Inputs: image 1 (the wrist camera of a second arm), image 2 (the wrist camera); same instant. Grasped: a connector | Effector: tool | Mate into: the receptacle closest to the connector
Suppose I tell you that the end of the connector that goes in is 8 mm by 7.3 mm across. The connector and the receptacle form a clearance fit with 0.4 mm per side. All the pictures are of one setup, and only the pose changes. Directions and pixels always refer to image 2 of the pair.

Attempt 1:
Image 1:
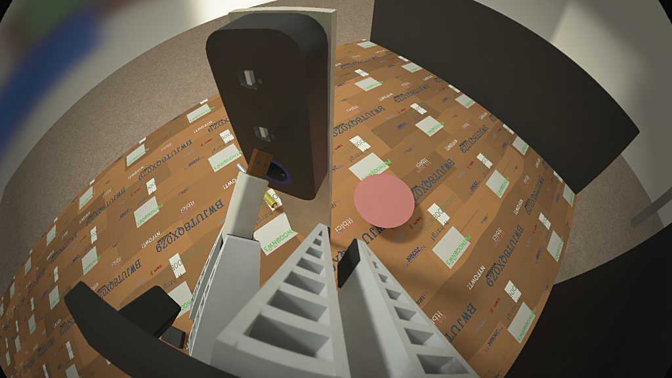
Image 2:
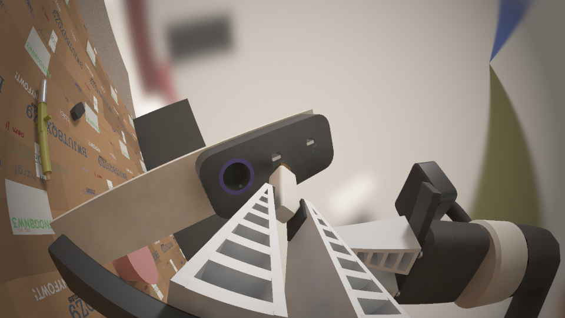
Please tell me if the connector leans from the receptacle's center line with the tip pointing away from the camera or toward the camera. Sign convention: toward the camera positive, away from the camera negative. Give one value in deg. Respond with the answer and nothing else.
-25

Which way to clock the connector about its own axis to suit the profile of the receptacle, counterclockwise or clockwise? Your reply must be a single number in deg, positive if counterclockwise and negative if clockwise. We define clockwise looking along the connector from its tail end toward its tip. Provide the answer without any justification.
-36

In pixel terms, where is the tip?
(282, 168)

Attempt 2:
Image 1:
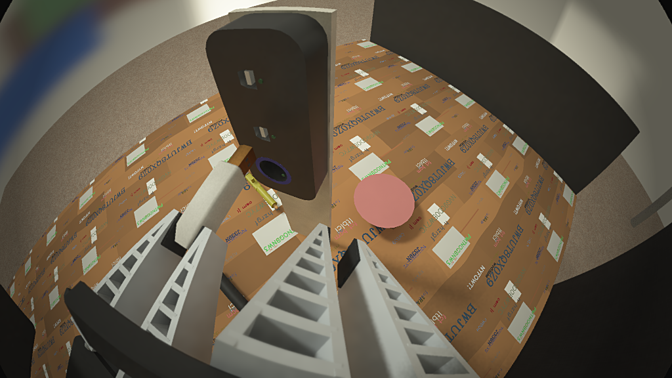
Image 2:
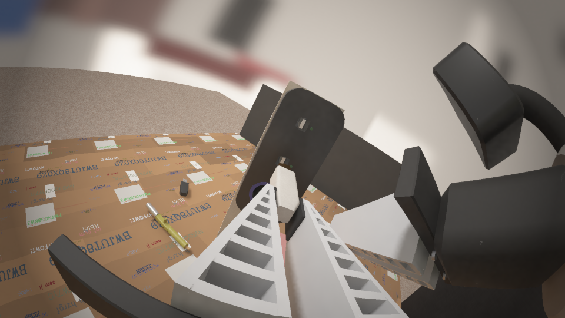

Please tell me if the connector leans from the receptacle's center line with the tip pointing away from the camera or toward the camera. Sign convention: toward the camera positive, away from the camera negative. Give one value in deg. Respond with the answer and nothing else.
0

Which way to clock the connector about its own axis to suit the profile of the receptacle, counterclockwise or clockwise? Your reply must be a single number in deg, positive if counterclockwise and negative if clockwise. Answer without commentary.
0

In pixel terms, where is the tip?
(282, 168)

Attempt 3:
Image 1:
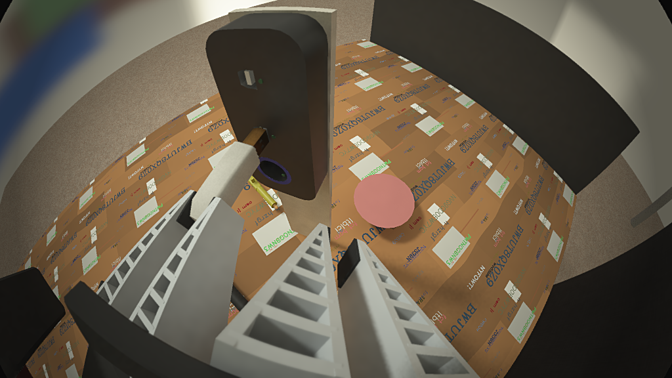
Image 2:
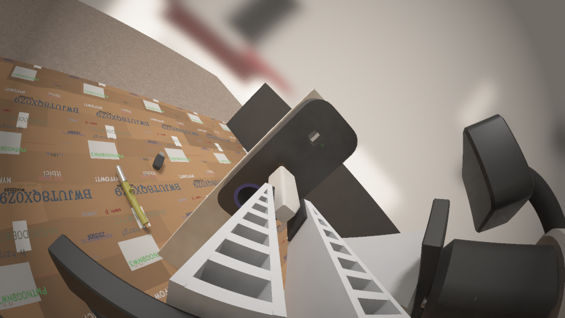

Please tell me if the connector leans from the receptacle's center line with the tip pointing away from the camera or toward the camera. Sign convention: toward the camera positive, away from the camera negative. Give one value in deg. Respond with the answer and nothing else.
0

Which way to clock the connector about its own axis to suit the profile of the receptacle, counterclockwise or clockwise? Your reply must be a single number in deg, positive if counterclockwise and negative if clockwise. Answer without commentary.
0

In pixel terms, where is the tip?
(281, 169)

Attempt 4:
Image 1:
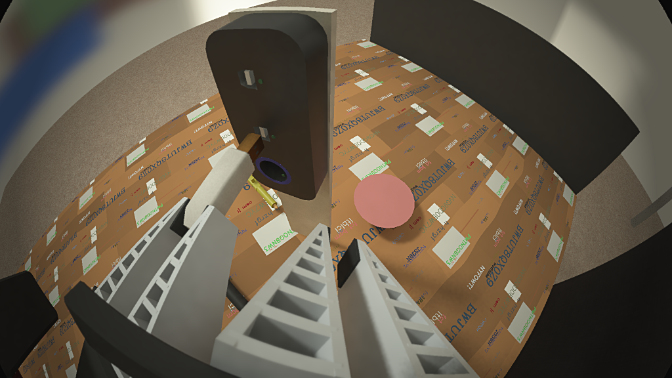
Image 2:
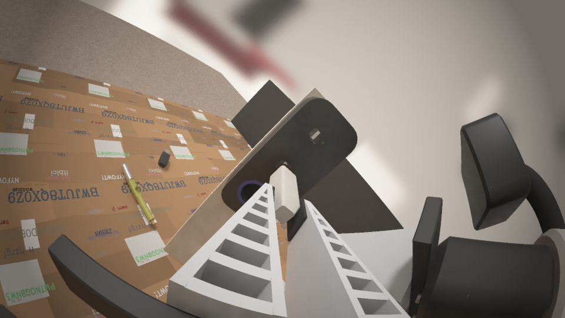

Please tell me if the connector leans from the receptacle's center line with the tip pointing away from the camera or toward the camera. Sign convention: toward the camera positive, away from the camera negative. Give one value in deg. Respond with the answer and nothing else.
0

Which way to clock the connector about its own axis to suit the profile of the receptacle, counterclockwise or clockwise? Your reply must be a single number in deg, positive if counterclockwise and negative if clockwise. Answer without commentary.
0

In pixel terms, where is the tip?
(283, 169)

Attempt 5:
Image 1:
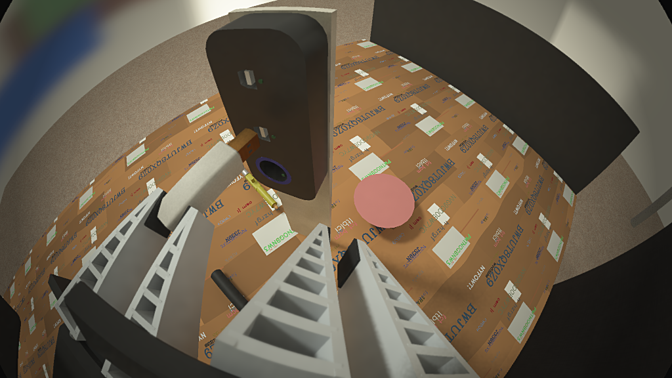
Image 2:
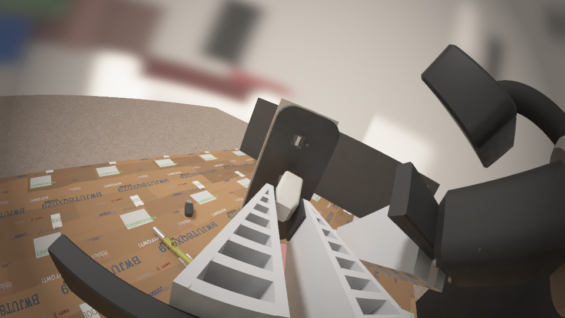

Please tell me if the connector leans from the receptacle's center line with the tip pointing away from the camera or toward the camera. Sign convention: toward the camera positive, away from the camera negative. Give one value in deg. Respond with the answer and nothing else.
-6

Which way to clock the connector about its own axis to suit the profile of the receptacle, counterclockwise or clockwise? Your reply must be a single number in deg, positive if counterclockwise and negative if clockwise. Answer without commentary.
6

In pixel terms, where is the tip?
(292, 176)

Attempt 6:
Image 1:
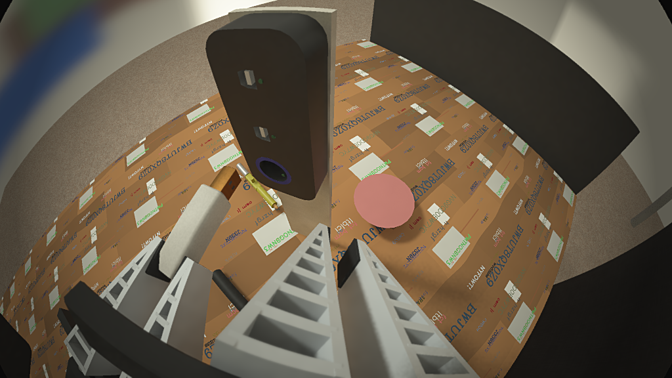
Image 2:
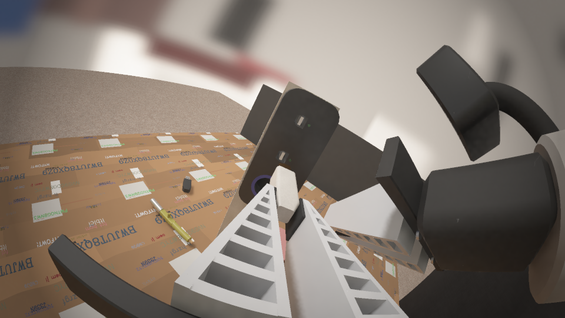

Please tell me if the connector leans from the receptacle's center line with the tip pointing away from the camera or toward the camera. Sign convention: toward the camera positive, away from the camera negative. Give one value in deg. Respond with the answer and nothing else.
0

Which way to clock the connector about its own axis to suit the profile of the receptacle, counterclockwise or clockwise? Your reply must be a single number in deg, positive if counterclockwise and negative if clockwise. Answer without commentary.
0

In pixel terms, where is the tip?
(282, 168)
